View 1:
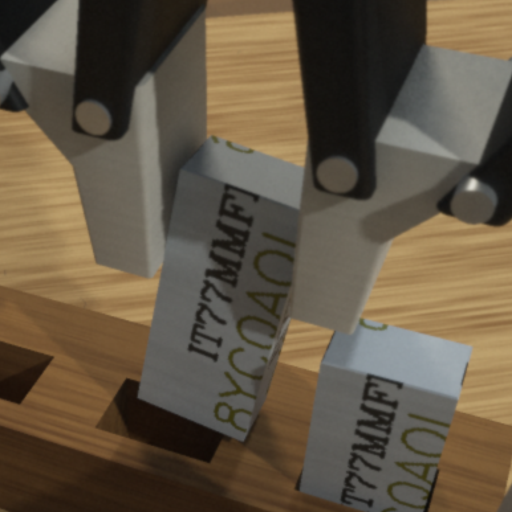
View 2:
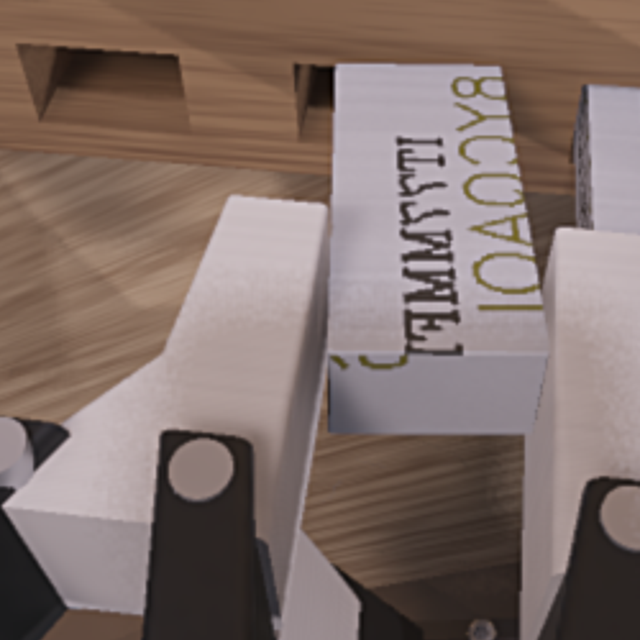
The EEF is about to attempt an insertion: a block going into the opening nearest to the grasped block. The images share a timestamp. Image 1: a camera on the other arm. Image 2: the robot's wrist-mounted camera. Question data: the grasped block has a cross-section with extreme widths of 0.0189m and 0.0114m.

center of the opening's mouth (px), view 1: [166, 418]
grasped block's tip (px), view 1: [202, 399]
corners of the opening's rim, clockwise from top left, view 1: [126, 377], [236, 409], [209, 463], [94, 427]
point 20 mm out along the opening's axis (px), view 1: [166, 329]
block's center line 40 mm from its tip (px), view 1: [253, 195]
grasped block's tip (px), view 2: [415, 104]
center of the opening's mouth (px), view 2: [377, 110]
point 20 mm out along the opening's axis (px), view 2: [356, 228]
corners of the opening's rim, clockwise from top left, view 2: [292, 62], [463, 75], [457, 155], [298, 142]
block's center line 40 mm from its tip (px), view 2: [433, 363]
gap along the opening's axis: 2.8 mm
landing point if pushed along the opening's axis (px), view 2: [417, 89]
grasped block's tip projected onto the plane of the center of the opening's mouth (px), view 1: [201, 411]

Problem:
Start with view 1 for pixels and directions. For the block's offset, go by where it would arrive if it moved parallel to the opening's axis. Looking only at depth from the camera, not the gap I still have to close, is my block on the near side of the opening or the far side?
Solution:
It's on the far side.

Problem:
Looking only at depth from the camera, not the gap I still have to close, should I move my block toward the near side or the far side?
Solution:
Toward the near side.

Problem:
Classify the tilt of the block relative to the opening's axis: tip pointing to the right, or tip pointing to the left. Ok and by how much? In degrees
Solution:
left, 8°

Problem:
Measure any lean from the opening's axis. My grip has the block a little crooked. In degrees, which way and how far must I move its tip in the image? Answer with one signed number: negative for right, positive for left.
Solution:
-8°

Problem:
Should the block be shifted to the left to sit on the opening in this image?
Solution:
Yes

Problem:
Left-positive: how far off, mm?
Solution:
-5.9 mm

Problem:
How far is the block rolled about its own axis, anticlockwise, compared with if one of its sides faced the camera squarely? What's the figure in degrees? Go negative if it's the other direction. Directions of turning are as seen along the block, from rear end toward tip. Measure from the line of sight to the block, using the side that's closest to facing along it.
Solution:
-12

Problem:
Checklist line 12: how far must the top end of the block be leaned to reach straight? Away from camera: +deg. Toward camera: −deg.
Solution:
-2°

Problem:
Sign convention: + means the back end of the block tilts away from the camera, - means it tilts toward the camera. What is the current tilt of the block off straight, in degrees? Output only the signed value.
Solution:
+2

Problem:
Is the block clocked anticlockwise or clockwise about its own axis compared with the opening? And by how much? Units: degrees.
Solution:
clockwise, 1°

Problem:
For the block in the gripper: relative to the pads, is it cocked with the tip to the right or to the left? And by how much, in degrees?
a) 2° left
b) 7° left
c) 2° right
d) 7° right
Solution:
b

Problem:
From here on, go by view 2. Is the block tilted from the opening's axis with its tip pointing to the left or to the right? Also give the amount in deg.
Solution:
left, 7°

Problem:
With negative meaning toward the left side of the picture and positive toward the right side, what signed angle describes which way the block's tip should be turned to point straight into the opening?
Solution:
+7°
